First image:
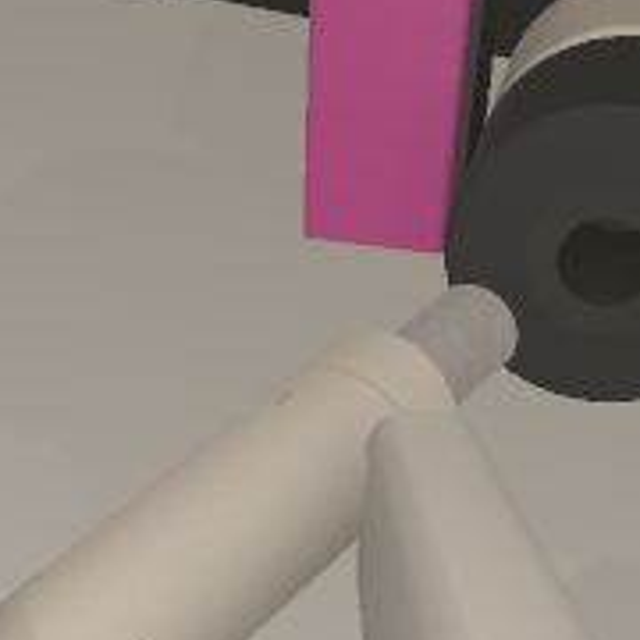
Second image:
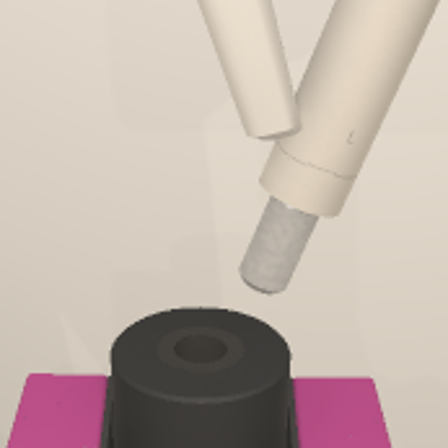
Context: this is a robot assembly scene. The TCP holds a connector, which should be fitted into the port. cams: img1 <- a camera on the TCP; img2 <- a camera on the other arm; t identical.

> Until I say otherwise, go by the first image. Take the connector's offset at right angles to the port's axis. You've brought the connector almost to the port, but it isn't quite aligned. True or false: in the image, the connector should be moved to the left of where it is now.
False
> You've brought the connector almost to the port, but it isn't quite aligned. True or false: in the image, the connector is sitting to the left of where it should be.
True
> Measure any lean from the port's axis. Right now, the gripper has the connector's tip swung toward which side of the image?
Right
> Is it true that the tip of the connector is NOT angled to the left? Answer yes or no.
yes
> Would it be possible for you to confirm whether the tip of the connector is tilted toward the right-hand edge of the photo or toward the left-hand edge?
It is tilted toward the right-hand edge.
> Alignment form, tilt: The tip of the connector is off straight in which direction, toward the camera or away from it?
The tip is off straight by 5° toward the camera.
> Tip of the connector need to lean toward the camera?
No
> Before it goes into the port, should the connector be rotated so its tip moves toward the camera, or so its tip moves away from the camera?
It should be rotated so its tip moves away from the camera.
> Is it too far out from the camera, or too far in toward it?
Too far out from the camera, 1.9 mm.
